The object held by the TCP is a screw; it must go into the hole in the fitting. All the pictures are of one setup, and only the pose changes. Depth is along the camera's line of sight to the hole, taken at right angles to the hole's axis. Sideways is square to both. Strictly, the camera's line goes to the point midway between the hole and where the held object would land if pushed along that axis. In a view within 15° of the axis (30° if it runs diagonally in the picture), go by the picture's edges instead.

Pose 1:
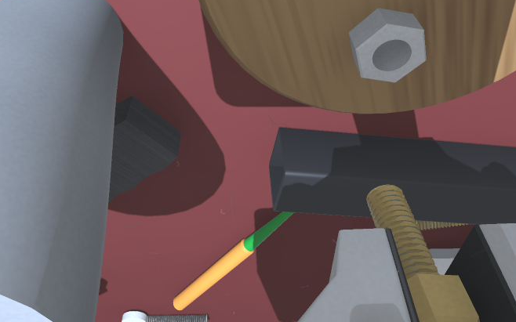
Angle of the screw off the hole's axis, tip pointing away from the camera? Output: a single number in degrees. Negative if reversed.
4
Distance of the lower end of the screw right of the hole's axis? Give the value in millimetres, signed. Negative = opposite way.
-12.8
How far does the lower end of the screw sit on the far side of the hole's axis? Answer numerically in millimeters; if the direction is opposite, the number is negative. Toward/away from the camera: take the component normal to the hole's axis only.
20.7

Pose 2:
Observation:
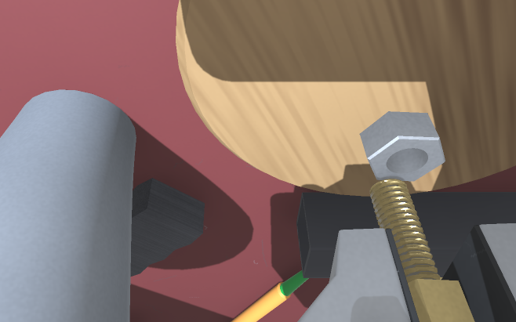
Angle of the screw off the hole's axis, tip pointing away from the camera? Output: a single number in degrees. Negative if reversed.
0
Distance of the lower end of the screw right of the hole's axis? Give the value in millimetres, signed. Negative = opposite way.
-5.6
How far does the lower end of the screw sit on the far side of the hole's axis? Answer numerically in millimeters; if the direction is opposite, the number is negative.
6.2

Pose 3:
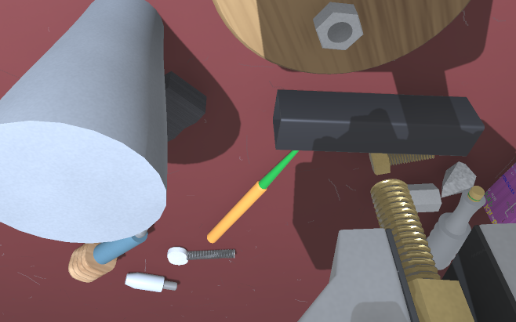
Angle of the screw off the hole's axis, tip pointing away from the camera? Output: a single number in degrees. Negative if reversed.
0
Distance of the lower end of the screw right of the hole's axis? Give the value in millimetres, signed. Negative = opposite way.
-1.2
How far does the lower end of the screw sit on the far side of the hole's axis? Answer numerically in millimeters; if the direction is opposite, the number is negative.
-2.5

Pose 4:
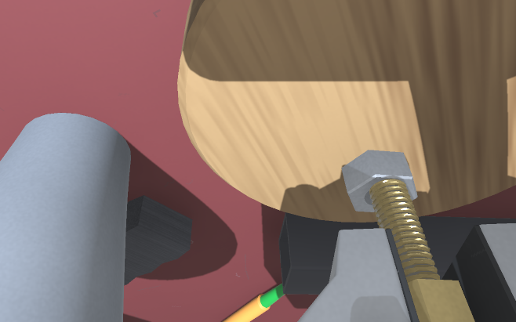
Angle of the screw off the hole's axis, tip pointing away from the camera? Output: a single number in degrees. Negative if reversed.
0
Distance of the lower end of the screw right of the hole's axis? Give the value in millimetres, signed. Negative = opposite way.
1.3
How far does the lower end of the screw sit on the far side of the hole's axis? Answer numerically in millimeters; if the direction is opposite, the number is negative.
-4.1

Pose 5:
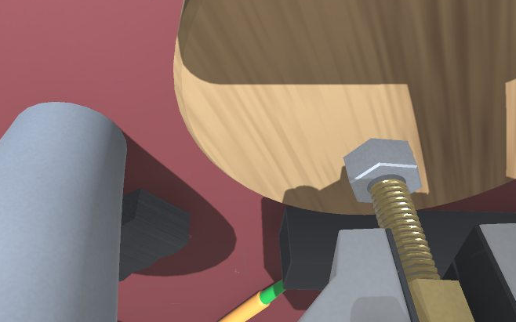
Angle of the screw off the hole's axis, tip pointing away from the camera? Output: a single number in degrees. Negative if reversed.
0
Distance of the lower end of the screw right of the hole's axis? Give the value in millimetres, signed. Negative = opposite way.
0.0
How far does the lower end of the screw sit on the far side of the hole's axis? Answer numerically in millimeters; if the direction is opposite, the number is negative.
0.0
